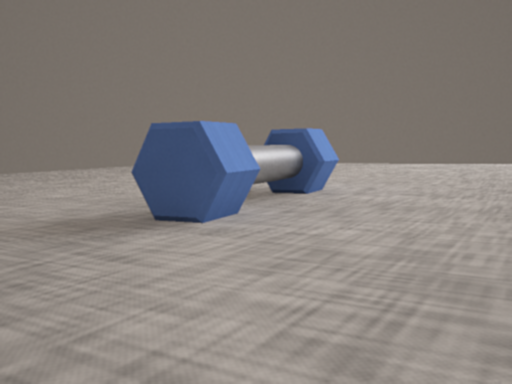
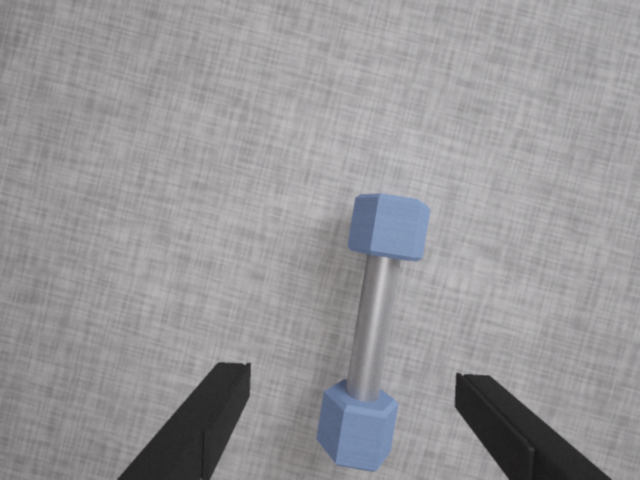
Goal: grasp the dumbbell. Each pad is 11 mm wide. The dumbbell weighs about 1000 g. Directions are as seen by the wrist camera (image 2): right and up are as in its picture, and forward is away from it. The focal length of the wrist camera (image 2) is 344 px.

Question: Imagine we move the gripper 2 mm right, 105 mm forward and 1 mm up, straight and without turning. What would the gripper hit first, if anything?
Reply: Nothing

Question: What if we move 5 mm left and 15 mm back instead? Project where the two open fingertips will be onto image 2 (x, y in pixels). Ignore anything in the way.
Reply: [219, 401] and [456, 413]

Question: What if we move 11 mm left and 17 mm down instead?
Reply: [215, 432] and [419, 442]
